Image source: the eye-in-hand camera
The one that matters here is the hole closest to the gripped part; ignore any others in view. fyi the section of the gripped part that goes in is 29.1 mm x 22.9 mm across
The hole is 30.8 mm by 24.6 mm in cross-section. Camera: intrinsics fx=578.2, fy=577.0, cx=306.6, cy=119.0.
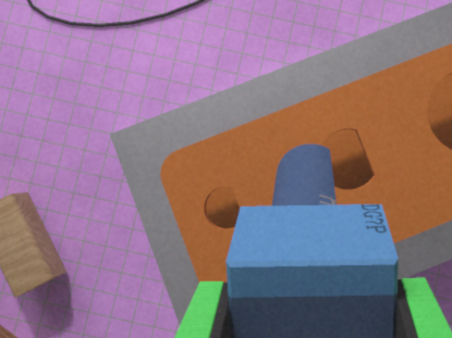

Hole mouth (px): (349,159)
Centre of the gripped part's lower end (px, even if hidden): (310,175)
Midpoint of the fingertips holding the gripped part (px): (312,301)
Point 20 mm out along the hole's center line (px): (352,158)
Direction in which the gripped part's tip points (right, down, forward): [0.00, -0.27, 0.96]
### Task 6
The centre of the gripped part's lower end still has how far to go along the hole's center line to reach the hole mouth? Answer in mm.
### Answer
Hard to tell when looking along the axis: roughly 18 to 48 mm. A look from the side would settle it.
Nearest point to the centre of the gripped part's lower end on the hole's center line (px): (357,157)
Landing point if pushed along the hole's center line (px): (308,174)
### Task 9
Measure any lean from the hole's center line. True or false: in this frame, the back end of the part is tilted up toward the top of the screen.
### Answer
False
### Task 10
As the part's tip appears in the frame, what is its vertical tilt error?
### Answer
Tip tilted up
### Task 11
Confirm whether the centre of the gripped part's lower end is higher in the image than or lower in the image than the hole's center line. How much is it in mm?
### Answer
7.8 mm lower
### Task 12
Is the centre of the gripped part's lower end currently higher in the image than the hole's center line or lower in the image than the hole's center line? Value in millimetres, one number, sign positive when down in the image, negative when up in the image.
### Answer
+7.8
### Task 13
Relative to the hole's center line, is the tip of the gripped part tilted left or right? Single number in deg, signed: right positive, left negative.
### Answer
+1
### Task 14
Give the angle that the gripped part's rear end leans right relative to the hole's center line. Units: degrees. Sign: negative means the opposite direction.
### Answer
-1
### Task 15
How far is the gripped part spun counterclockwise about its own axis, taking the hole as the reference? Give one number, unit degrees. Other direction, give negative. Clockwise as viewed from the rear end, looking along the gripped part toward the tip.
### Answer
-20
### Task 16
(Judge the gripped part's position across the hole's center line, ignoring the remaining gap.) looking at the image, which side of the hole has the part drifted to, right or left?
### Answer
left
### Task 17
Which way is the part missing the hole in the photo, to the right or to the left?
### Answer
It's missing it to the left.
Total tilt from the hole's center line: 21 degrees
